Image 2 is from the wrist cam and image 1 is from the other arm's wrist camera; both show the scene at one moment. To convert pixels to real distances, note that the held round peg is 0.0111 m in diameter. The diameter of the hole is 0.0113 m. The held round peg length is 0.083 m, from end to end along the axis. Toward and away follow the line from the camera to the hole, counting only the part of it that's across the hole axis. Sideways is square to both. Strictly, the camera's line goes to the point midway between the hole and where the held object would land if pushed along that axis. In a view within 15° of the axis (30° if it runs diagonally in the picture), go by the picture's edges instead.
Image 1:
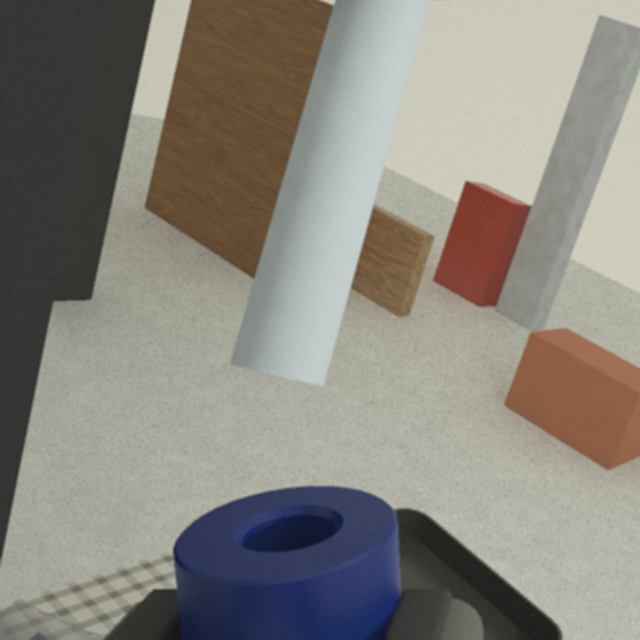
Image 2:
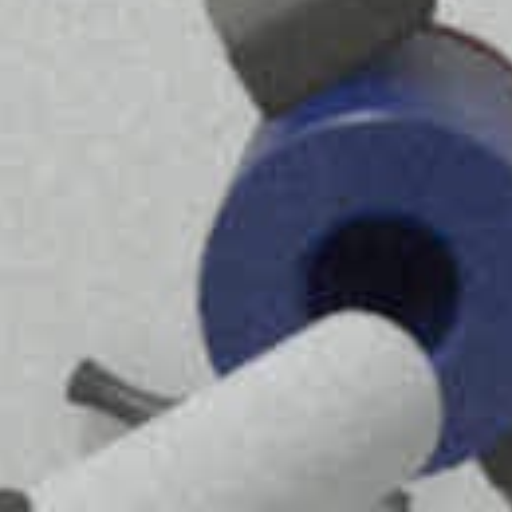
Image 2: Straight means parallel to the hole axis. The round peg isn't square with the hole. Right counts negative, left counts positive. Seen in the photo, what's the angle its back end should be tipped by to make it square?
-23°

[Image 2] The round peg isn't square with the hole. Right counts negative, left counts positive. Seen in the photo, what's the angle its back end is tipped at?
23°
